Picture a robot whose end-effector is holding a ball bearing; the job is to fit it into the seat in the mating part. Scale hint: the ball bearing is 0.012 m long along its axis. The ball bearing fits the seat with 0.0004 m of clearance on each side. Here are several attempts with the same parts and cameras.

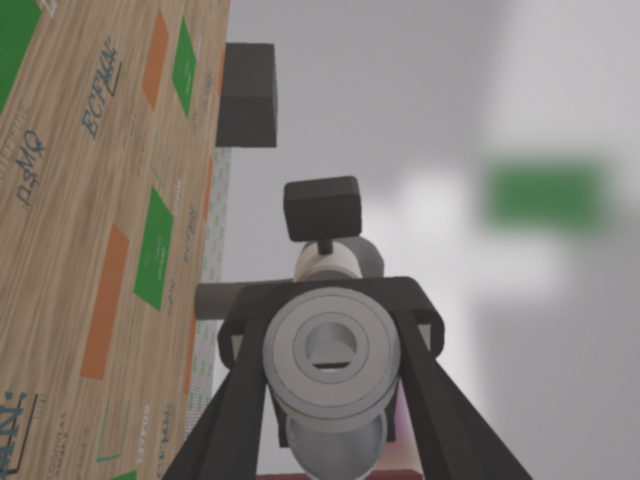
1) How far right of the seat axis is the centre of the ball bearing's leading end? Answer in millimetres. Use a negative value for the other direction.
-0.1
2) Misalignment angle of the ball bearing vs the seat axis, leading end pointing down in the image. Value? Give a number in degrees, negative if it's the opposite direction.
3
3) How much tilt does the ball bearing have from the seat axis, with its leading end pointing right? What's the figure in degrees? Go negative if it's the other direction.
2
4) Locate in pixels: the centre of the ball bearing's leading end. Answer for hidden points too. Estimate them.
x=333, y=363
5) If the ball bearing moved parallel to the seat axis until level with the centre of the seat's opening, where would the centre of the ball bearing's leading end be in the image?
x=335, y=414

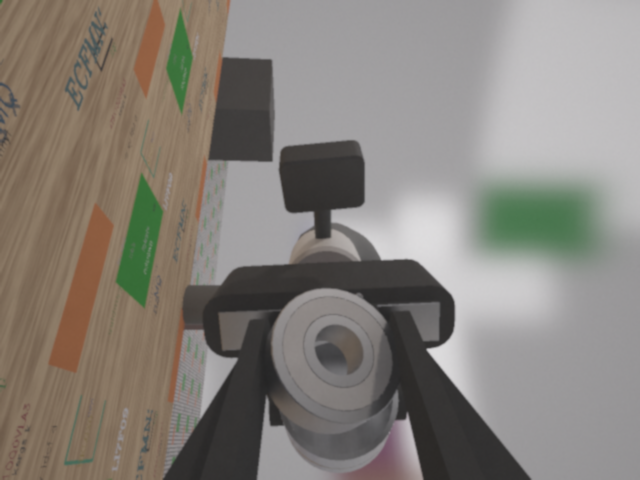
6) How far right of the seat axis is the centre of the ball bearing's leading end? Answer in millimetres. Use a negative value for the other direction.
-4.1
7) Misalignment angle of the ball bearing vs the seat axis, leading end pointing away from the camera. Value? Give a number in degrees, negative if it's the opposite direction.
2
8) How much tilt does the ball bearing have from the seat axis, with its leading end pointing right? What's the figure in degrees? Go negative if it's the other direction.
-20
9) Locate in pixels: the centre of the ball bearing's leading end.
x=324, y=364
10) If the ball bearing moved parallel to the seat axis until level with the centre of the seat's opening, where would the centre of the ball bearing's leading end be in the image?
x=326, y=396

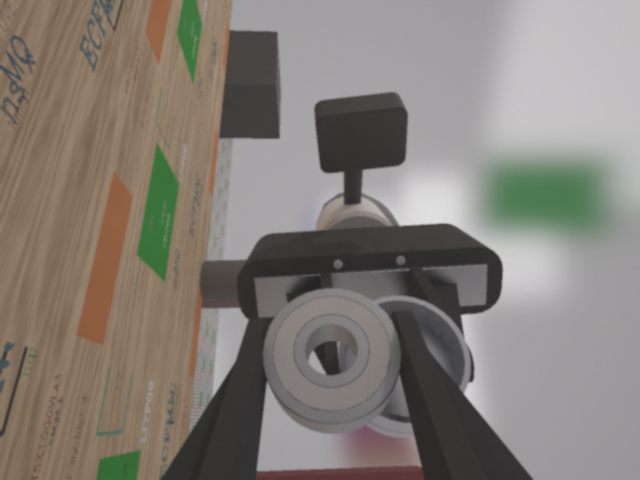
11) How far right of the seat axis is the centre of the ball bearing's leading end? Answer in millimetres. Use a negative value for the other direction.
-20.8
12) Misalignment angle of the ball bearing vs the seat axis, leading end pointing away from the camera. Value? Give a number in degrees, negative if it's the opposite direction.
0
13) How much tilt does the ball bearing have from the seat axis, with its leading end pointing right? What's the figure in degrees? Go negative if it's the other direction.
0
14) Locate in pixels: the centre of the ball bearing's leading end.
x=332, y=363
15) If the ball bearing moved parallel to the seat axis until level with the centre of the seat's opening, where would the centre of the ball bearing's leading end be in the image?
x=333, y=375

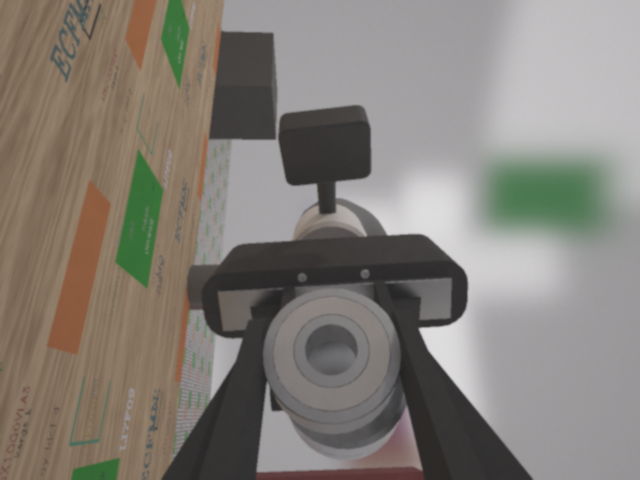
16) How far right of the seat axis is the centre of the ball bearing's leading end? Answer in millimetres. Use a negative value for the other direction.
-3.4
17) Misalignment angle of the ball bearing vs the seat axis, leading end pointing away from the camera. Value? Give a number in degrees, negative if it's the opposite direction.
0
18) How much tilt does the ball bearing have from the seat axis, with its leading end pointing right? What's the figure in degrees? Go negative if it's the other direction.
0
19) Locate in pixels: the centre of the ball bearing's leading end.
x=332, y=363
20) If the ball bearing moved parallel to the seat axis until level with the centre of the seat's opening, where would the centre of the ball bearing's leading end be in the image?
x=333, y=378

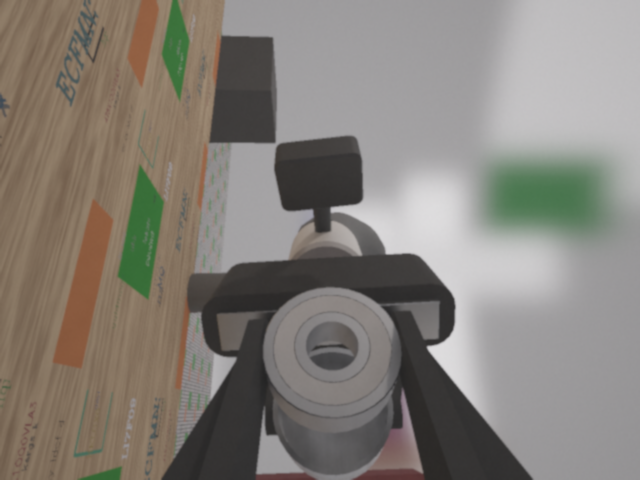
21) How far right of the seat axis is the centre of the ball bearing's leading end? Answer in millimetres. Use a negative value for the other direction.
0.3
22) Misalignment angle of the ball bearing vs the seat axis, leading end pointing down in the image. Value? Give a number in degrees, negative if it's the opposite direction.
4
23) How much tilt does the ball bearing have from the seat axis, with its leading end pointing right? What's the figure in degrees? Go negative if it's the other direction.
-3
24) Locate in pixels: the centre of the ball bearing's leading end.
x=331, y=363
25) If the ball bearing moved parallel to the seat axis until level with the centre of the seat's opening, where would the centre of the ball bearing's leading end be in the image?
x=333, y=393

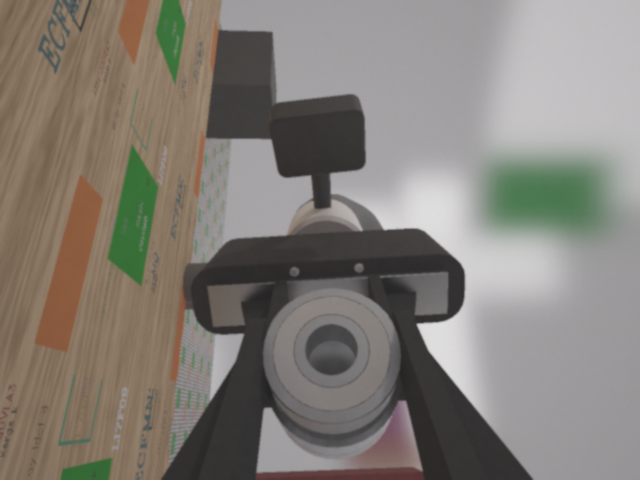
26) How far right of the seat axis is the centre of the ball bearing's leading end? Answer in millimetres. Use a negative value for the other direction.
0.0
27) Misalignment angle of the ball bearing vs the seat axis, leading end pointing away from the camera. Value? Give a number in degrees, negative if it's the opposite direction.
0
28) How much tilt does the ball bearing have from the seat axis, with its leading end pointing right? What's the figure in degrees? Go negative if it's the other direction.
0
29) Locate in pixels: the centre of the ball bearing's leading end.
x=332, y=363
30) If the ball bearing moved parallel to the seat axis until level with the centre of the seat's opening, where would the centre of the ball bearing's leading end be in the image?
x=332, y=371
